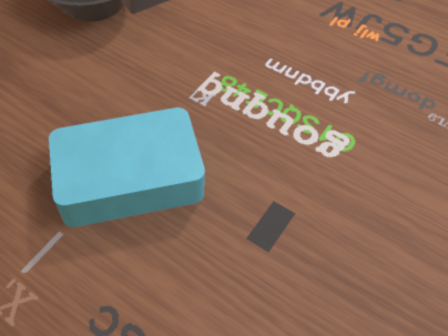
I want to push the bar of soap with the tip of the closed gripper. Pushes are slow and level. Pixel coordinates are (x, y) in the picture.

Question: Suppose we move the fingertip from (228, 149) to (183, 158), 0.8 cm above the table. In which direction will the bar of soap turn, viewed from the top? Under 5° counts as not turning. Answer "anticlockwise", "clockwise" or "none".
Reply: none
